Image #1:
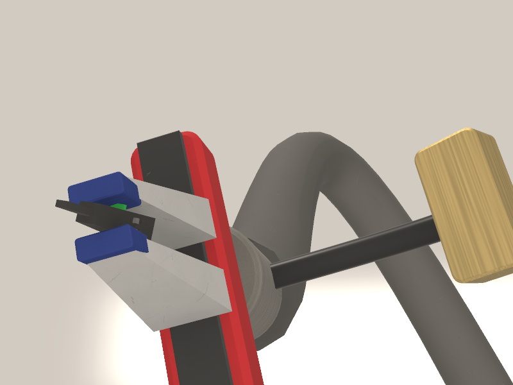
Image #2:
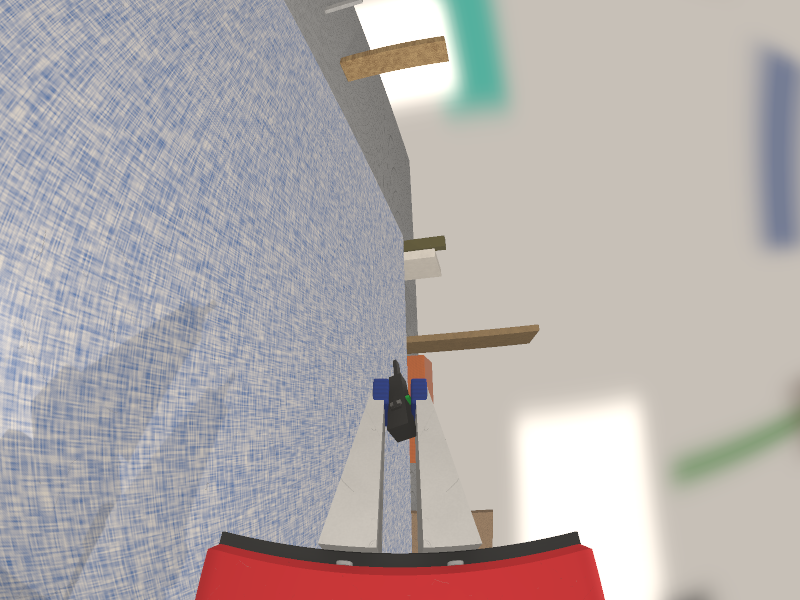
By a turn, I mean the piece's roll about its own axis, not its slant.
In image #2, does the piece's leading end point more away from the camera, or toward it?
away

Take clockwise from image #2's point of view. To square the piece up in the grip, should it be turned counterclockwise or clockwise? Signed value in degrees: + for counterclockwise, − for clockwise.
-25

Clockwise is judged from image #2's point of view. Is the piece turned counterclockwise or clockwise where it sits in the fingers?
counterclockwise

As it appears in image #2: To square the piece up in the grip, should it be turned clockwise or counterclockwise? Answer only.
clockwise
